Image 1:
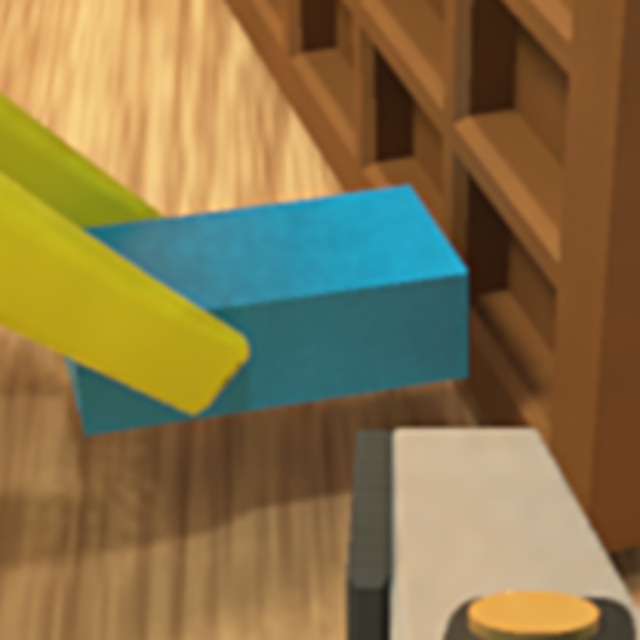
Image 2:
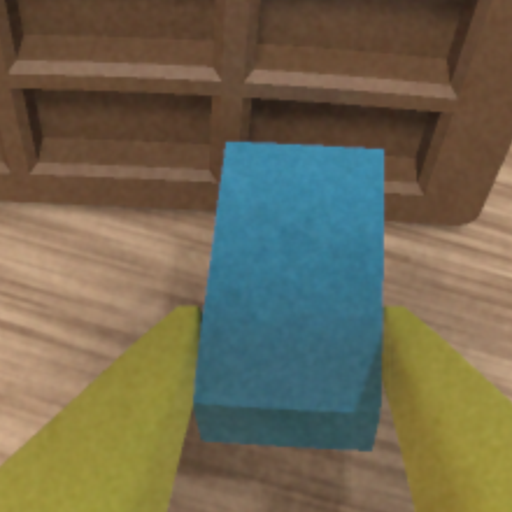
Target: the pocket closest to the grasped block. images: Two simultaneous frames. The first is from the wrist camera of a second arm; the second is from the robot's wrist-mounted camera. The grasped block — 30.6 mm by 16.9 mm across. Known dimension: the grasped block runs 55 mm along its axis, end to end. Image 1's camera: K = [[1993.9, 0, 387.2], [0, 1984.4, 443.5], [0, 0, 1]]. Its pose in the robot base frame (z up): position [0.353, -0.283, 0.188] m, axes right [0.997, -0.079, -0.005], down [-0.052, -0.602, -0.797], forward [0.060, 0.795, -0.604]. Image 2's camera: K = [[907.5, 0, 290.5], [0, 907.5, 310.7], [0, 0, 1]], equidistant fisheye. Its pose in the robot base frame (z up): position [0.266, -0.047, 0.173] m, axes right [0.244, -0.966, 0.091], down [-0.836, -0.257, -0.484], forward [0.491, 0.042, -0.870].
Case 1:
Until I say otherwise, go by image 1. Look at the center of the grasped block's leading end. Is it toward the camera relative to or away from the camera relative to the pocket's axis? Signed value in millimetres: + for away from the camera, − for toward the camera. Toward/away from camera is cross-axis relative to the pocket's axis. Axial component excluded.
5.9
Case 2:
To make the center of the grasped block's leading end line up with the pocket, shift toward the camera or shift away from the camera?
Toward
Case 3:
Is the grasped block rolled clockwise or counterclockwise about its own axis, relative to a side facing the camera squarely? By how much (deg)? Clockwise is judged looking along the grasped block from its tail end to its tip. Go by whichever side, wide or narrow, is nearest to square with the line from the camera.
Clockwise, 28.2°
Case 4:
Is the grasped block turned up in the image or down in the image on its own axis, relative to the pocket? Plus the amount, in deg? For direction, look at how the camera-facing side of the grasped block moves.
Up, 5.2°
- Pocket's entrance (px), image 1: (499, 297)
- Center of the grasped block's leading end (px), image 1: (438, 278)
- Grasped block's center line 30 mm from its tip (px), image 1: (239, 306)
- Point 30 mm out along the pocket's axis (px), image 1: (302, 334)
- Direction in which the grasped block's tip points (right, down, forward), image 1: [0.97, -0.16, 0.21]
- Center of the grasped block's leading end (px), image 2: (304, 171)
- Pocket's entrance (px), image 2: (339, 149)
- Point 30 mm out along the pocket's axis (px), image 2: (343, 273)
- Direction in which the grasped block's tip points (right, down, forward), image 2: [0.06, -0.87, 0.50]
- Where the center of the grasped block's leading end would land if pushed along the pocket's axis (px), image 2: (304, 145)
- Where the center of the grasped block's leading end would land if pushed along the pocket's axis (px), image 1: (481, 270)
